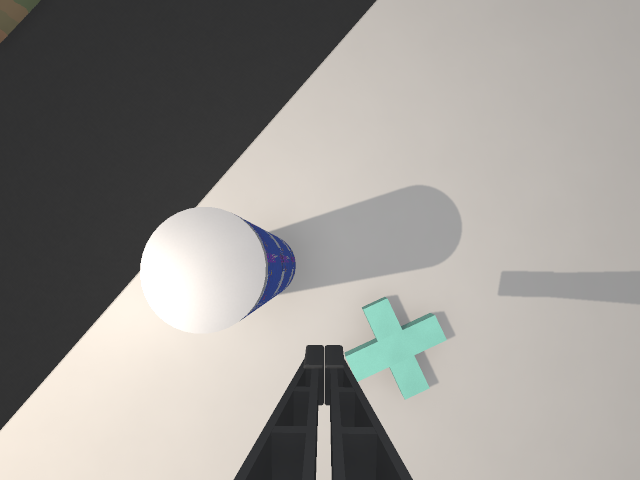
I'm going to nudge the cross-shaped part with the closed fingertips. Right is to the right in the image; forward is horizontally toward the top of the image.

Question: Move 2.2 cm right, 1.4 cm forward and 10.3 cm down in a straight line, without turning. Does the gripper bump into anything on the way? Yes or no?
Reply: No
